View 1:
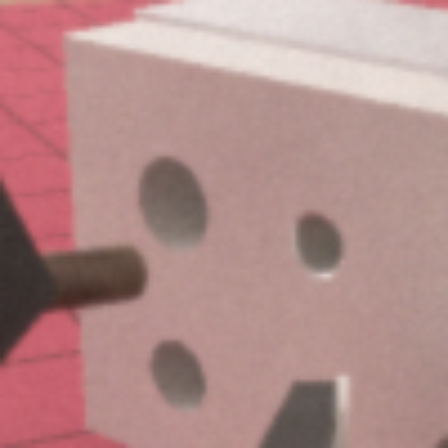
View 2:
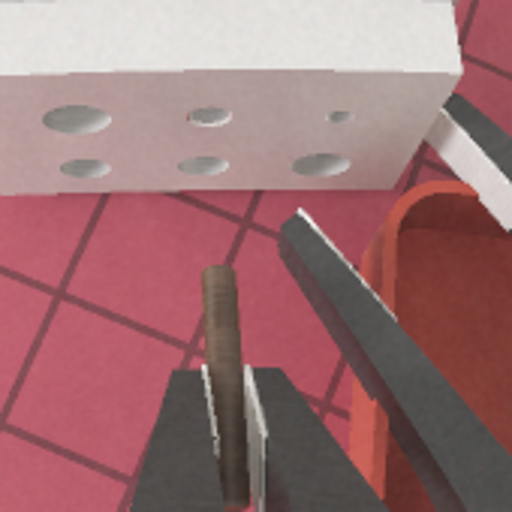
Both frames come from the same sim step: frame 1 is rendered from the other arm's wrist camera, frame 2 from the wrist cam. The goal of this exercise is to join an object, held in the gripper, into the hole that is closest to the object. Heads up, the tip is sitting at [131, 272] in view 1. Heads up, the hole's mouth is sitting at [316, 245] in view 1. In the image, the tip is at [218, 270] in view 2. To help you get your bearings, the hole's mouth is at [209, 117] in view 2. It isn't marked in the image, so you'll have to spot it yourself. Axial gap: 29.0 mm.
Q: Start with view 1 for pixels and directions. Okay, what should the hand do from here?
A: Swing the object's back end 9 deg down in the image and 5 deg away from the camera, pivoting on its tip. Shift the object 4 mm down in the image and 2 mm away from the camera. Then guide it straight in.
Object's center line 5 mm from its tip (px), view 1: [94, 276]
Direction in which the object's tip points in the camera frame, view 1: [0.60, -0.16, 0.79]
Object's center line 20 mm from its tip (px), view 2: [225, 388]
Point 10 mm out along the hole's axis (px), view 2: [211, 170]
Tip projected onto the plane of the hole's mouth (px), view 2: [210, 105]
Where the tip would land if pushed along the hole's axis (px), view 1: [317, 206]

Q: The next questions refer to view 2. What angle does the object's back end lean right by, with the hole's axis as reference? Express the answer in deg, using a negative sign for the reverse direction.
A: 1
